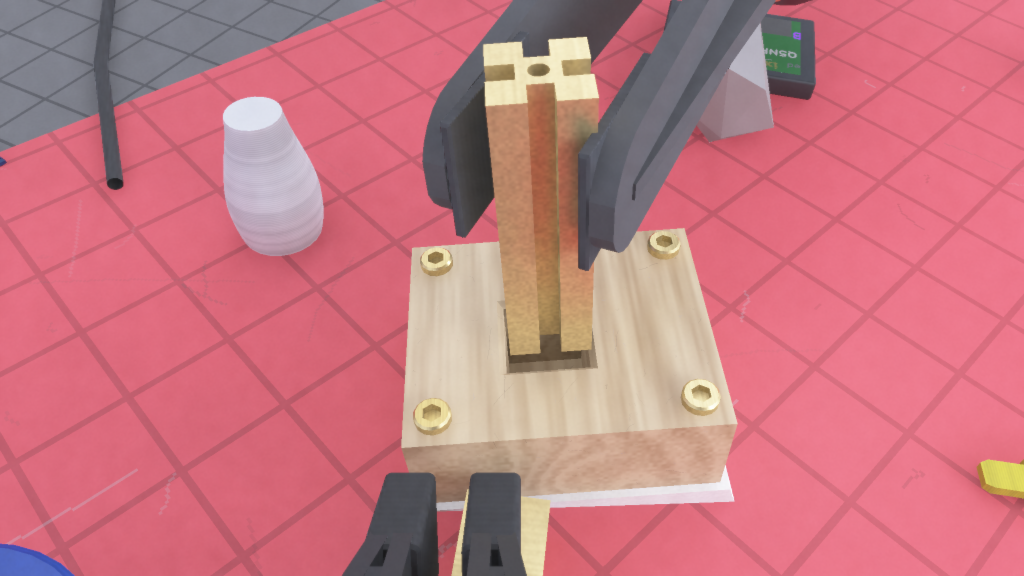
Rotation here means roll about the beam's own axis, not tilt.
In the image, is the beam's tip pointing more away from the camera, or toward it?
Away
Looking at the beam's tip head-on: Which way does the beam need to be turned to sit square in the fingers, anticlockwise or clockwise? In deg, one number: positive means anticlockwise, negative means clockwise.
27.0
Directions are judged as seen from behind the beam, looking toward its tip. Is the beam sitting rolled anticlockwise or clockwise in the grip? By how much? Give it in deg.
27.0° anticlockwise
